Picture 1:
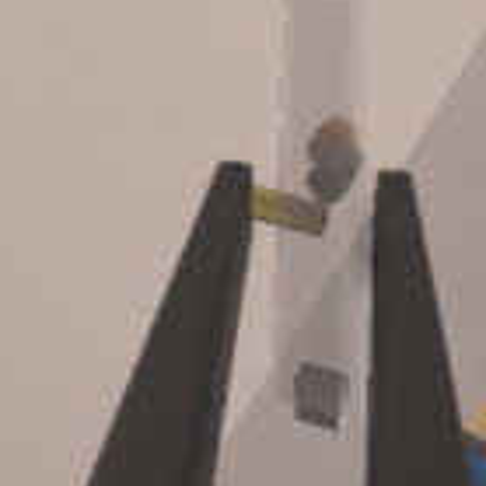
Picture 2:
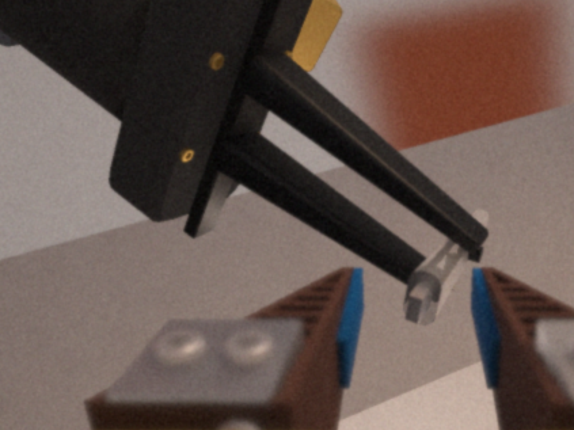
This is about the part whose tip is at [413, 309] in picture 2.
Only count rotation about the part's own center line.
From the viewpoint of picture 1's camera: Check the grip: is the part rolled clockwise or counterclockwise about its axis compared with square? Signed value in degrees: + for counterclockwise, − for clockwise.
-20

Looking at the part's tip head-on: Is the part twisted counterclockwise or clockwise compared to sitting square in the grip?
counterclockwise

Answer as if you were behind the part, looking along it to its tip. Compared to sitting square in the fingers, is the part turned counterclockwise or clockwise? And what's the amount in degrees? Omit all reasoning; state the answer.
20° clockwise

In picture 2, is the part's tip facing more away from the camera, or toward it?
toward
